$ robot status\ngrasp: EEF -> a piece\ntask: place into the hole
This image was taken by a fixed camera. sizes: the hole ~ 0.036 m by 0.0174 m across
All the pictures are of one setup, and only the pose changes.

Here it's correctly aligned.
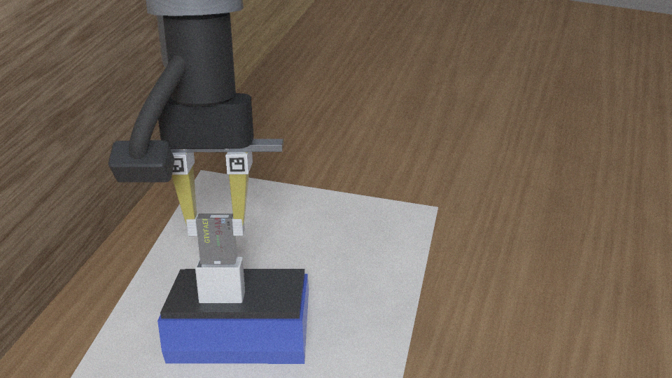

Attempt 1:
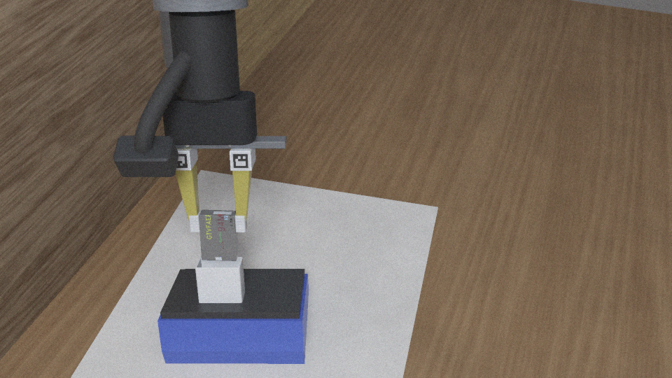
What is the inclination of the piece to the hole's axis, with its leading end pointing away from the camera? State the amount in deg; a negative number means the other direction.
1
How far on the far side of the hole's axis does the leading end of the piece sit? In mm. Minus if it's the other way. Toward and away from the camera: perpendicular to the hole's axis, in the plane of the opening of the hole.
4.3
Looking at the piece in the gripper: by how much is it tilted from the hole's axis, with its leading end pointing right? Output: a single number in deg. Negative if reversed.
-2
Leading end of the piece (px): [220, 257]
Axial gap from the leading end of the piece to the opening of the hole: 2.1 mm
